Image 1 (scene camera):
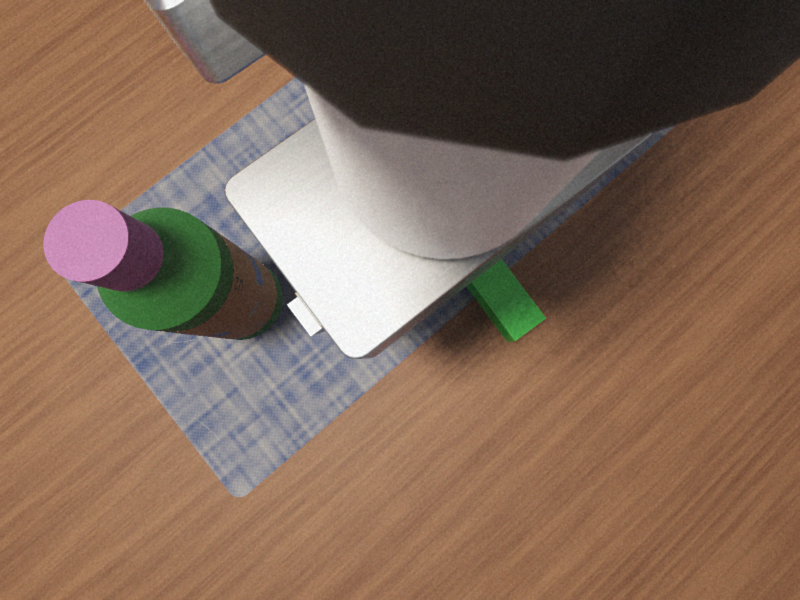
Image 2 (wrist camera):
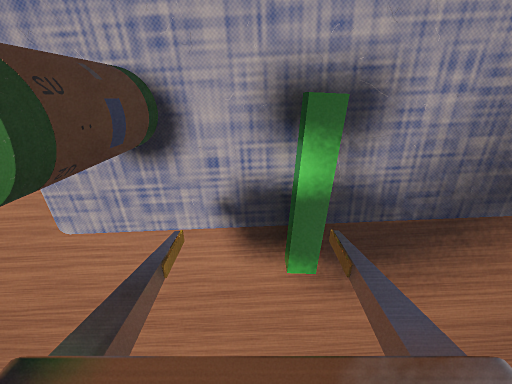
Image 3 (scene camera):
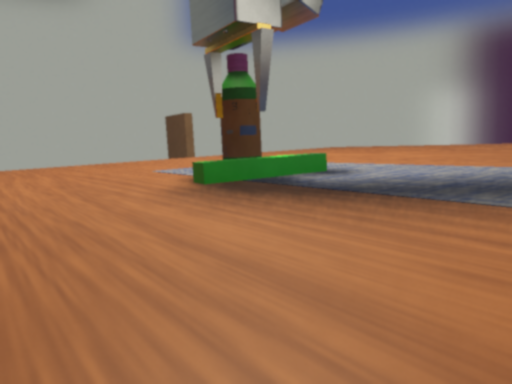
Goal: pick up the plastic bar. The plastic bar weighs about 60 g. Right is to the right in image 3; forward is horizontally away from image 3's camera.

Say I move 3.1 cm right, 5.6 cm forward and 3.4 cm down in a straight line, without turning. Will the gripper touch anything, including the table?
Yes.
